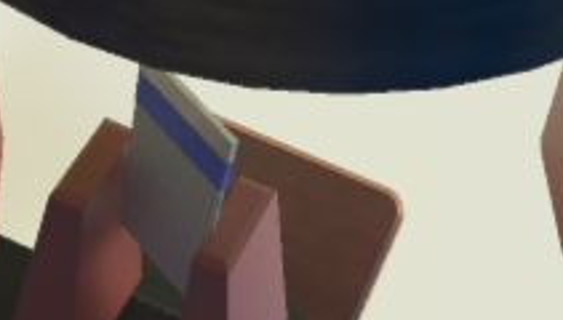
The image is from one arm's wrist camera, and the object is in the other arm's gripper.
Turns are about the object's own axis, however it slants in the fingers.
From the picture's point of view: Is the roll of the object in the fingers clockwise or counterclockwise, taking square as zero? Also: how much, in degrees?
clockwise, 26°
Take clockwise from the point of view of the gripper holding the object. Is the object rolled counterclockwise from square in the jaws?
yes
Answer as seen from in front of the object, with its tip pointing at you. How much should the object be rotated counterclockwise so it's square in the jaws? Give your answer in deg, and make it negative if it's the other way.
26
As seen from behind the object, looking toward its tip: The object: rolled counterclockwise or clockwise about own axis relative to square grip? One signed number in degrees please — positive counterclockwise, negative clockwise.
26
